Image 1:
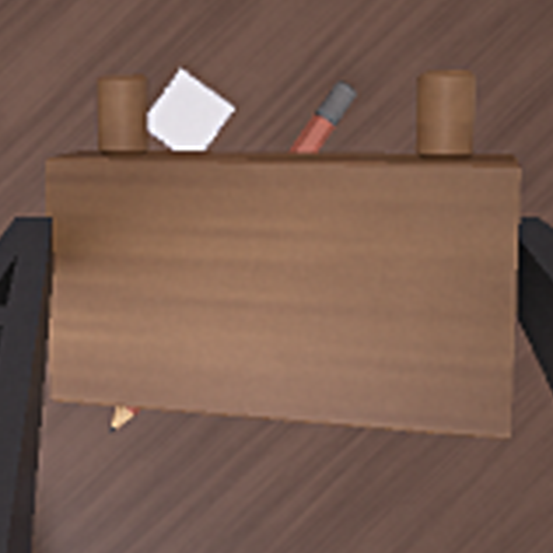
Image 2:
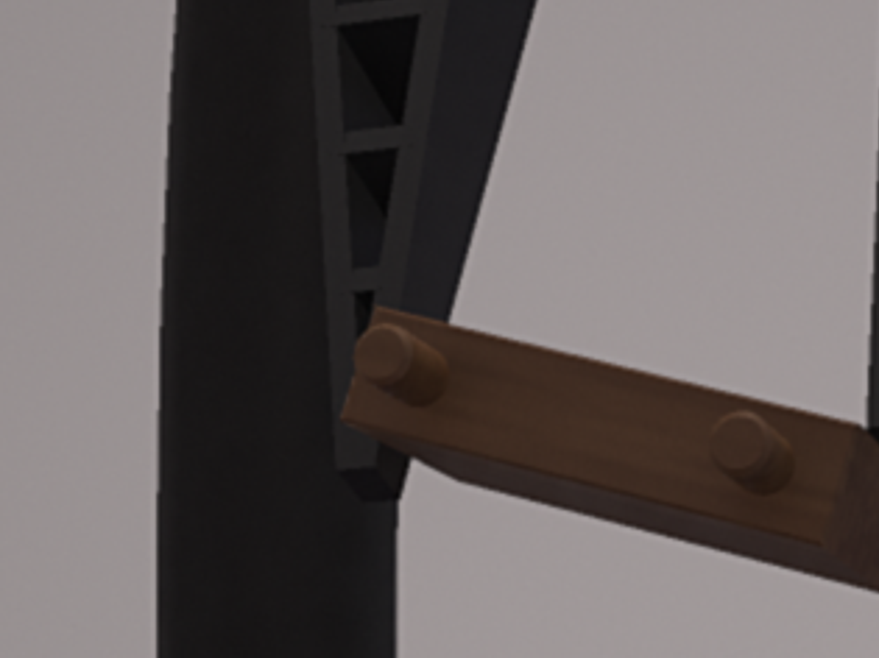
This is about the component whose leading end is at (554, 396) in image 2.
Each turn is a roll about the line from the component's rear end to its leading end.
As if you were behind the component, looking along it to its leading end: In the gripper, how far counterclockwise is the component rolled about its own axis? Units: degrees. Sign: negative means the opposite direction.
+18
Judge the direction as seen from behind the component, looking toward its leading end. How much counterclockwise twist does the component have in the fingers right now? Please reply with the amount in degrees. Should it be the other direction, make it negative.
+18
